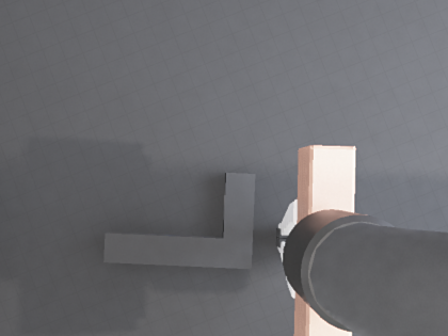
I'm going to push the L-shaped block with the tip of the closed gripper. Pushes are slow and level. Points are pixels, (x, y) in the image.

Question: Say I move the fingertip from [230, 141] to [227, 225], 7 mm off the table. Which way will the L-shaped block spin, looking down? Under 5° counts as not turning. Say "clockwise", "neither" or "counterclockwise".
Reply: clockwise
